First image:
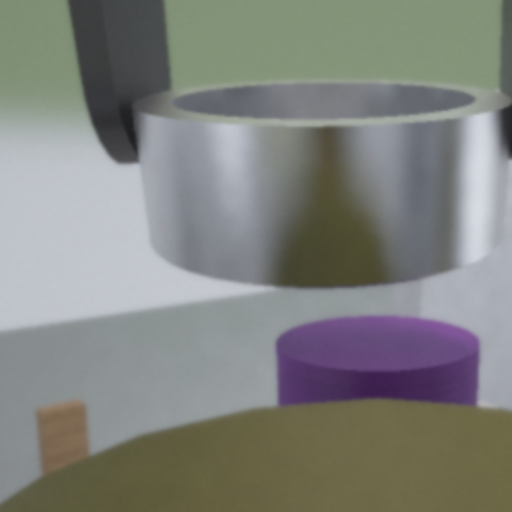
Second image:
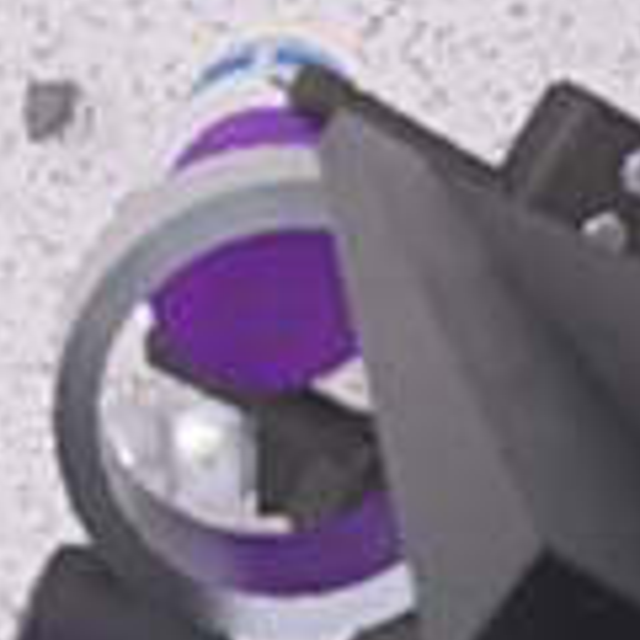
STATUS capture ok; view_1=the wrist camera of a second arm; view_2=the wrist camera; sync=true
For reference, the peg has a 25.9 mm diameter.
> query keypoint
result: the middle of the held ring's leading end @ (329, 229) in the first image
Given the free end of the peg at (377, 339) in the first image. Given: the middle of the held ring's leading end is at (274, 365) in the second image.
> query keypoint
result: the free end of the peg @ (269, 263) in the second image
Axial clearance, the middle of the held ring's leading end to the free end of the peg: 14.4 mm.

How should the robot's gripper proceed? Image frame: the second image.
Swing the held ring's tail end 7° to the left and 4° toward the top of the picture, pivoting on its leading end. Move the held ring 6.9 mm toward the top of the picture. Then guide it straight on.
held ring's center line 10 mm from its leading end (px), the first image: (326, 142)
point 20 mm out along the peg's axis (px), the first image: (377, 178)
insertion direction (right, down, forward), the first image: [0.00, 0.96, 0.27]
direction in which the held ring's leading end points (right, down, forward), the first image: [0.00, 0.91, 0.41]
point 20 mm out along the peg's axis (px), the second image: (267, 302)
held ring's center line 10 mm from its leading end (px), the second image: (288, 400)
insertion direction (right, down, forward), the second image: [0.05, -0.22, 0.97]
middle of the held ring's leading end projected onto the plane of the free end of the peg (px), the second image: (274, 332)
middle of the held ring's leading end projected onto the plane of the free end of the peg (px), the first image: (331, 348)
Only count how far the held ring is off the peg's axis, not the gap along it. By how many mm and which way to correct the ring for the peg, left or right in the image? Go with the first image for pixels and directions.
5.8 mm right
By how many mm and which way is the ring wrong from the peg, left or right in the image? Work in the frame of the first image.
5.8 mm left
